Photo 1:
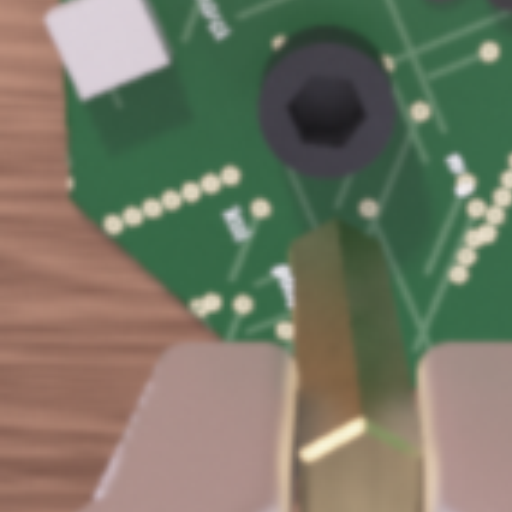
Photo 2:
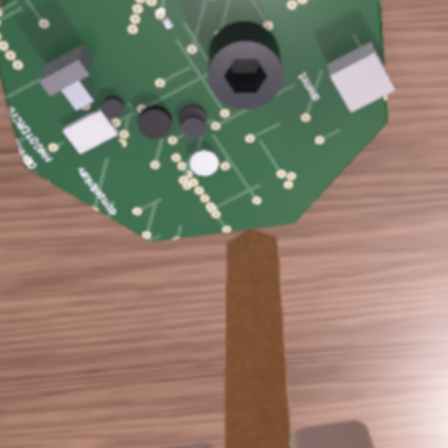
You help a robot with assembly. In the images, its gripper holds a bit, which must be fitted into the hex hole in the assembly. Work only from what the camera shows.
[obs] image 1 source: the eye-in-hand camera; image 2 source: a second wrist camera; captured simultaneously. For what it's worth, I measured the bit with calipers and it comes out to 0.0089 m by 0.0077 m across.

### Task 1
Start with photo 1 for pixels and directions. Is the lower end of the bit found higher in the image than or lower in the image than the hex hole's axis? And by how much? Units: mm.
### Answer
higher, 0.3 mm
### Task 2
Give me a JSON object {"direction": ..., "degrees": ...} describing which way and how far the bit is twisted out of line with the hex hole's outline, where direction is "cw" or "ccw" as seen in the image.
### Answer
{"direction": "cw", "degrees": 23}
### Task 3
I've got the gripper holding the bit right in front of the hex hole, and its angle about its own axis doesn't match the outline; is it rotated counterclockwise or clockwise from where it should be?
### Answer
It's rotated 23° clockwise from where it should be.
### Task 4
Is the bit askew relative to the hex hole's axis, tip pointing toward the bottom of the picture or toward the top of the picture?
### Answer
down
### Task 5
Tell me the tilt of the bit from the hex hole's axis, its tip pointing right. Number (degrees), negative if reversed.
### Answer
-1
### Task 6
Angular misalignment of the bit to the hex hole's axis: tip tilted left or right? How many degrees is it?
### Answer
left, 1°
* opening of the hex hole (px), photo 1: [326, 111]
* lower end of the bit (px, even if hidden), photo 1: [336, 266]
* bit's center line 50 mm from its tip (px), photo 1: [358, 458]
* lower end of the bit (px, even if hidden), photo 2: [253, 249]
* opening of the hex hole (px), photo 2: [245, 76]
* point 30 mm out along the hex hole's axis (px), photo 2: [250, 144]
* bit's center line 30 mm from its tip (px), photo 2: [257, 392]
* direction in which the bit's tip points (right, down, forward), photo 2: [-0.09, -0.50, 0.86]
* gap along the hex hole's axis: 63.4 mm
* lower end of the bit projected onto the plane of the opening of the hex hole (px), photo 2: [242, 78]
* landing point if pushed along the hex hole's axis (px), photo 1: [332, 108]
